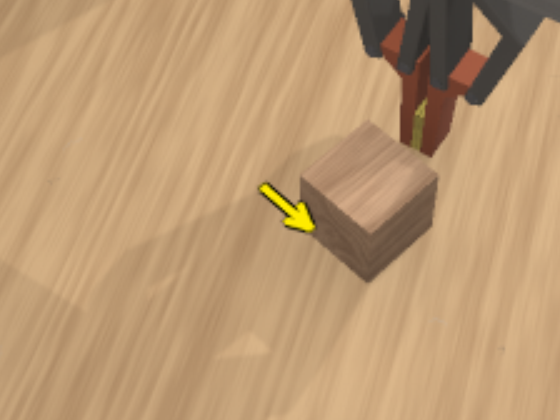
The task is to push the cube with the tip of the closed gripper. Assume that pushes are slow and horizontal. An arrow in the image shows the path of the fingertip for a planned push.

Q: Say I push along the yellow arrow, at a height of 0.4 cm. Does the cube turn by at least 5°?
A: Yes.
